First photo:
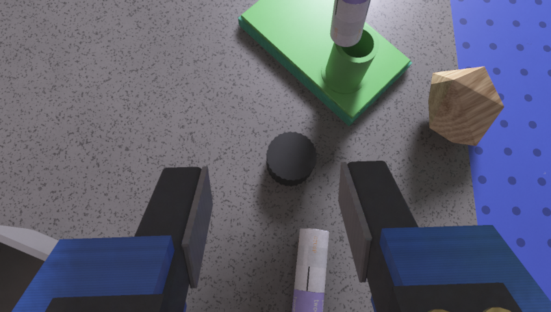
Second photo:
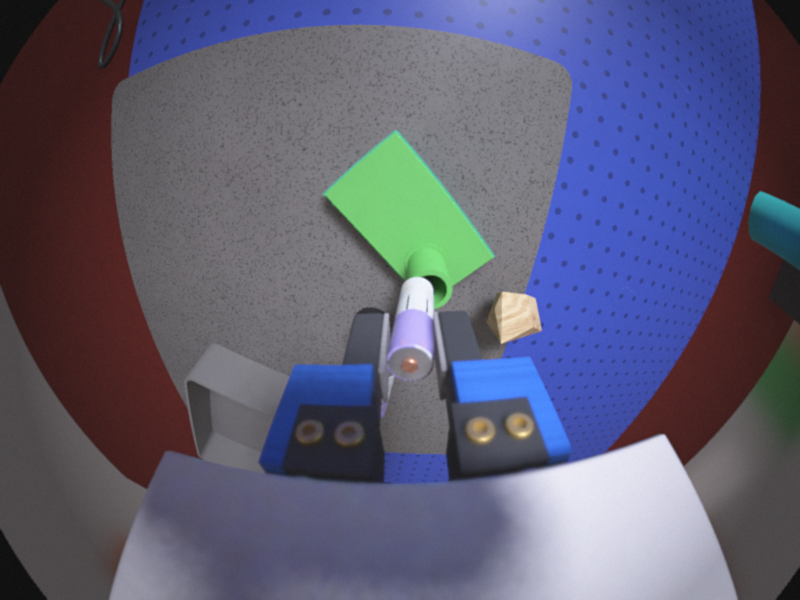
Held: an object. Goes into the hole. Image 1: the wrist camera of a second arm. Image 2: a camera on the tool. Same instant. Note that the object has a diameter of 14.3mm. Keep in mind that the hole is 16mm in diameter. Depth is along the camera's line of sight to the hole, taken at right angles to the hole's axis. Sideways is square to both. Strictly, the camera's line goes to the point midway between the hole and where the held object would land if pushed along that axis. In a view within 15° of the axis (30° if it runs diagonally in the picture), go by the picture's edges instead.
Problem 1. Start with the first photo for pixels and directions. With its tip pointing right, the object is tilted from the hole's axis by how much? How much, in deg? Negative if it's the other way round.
+5
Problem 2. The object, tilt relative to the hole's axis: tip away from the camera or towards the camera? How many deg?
0°
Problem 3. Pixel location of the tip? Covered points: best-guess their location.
[345, 33]
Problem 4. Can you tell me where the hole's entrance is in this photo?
[357, 42]
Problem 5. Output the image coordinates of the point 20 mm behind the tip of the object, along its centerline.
[351, 3]
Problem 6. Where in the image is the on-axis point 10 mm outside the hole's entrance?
[362, 30]
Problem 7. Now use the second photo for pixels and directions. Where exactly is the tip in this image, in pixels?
[417, 291]
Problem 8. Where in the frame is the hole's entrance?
[430, 290]
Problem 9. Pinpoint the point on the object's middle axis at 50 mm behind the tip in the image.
[409, 364]
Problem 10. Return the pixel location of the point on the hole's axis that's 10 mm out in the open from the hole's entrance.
[431, 301]
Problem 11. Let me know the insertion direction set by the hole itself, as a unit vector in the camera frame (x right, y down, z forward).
[-0.02, -0.52, 0.86]
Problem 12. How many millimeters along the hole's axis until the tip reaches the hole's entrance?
5.0 mm
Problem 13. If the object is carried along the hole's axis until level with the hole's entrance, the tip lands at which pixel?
[416, 286]
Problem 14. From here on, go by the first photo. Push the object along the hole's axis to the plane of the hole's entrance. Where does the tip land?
[343, 39]
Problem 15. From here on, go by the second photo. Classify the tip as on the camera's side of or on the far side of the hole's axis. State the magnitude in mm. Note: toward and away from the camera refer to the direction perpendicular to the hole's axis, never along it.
camera's side, 2.8 mm
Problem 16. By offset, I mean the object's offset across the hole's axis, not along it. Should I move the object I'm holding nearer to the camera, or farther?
I should move it farther.
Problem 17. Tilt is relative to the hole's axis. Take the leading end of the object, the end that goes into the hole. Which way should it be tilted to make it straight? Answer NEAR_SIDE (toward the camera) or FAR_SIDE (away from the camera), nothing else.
NEAR_SIDE
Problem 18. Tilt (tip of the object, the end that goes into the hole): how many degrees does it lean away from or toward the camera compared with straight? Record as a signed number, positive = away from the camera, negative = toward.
3°
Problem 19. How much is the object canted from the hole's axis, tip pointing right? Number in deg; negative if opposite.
+4
